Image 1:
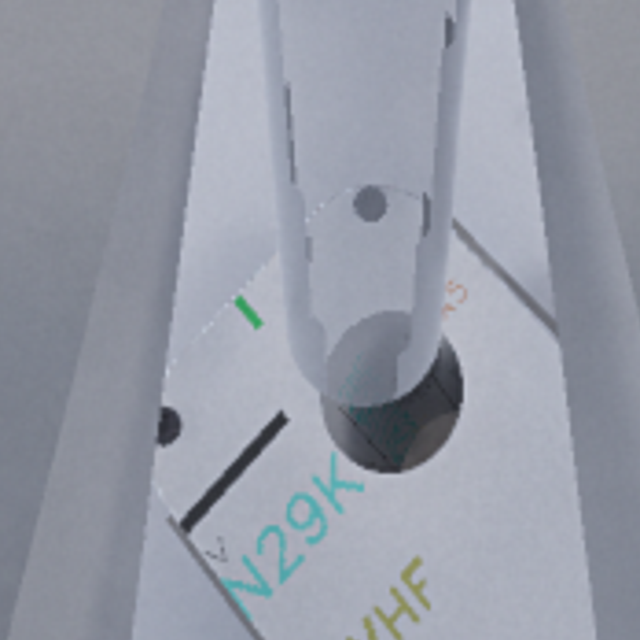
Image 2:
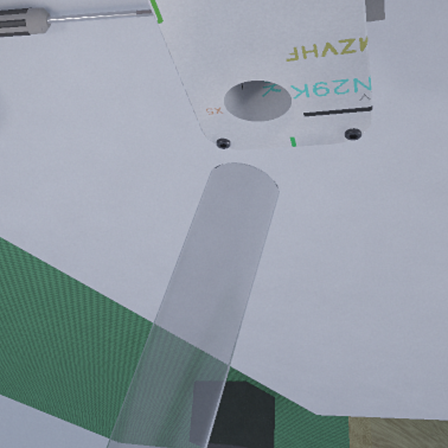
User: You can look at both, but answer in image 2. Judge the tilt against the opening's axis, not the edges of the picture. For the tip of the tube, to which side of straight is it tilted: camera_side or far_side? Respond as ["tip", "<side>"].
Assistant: ["tip", "far_side"]
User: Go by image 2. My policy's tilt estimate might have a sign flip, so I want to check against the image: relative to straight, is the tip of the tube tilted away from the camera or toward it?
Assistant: The tip is tilted away from the camera.
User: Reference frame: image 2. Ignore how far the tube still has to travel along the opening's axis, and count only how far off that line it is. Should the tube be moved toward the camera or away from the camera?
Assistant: away from the camera
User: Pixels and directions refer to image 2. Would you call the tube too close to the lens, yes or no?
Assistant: Yes
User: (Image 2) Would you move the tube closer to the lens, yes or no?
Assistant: No
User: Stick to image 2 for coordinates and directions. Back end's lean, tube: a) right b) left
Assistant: b
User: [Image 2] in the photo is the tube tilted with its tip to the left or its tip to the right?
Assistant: right
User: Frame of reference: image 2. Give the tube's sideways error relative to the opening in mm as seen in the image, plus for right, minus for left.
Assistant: -2.3 mm
